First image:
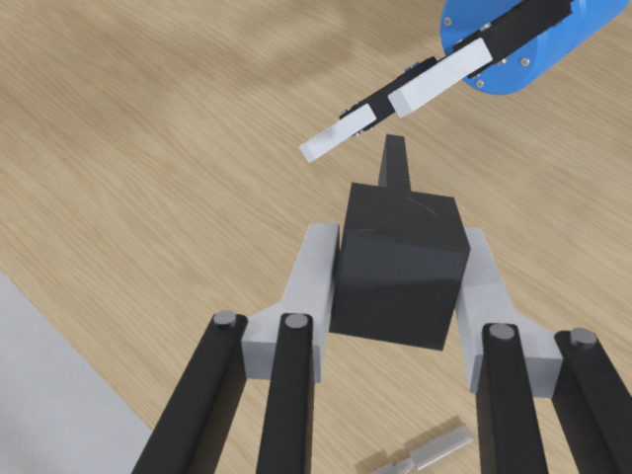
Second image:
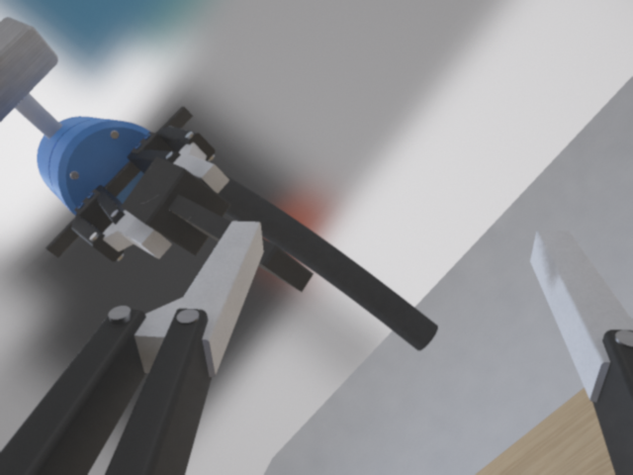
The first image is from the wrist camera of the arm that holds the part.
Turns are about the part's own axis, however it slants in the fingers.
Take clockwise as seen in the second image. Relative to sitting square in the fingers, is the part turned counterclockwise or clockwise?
counterclockwise

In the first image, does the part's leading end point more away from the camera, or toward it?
away
